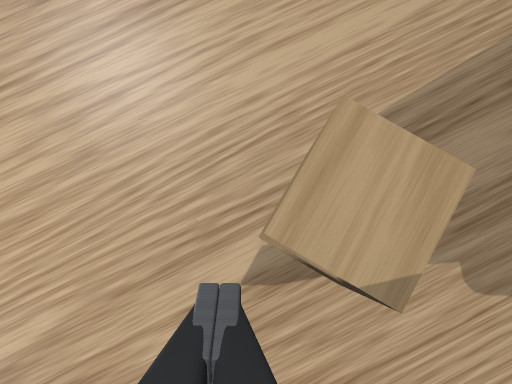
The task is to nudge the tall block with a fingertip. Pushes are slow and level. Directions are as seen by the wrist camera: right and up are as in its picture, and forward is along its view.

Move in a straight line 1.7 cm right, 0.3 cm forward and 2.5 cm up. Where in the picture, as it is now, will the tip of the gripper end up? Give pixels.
(270, 219)

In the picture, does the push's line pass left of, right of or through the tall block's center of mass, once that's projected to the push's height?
Left of it

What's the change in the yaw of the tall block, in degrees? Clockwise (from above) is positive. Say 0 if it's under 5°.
21

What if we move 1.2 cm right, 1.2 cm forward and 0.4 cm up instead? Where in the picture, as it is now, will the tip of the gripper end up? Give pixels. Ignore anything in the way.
(256, 276)

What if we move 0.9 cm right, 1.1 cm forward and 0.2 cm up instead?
(248, 283)
